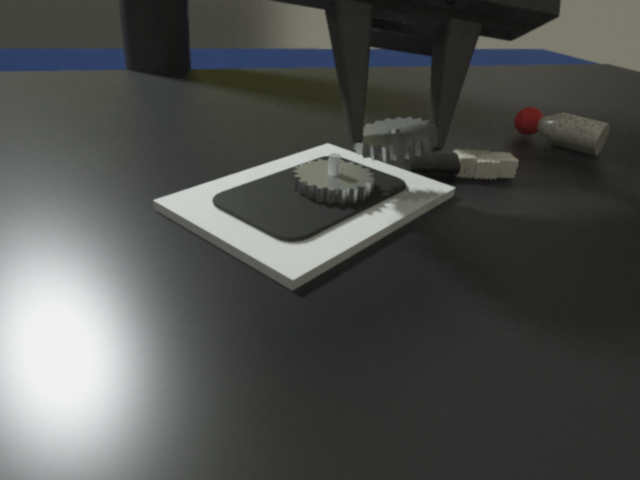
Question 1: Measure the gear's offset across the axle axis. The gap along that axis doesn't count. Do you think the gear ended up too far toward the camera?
No
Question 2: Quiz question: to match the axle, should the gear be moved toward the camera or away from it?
Toward it
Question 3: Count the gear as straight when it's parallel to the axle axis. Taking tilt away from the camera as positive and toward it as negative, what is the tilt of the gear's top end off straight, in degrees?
-3°
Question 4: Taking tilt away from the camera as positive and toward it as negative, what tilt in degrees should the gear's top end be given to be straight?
+3°
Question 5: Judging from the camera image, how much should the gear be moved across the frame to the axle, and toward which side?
30.5 mm toward the left
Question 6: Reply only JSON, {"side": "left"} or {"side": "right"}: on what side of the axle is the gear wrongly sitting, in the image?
{"side": "right"}
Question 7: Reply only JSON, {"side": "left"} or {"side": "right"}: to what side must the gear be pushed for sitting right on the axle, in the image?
{"side": "left"}
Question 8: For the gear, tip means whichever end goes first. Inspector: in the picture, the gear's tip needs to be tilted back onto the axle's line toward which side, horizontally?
Left
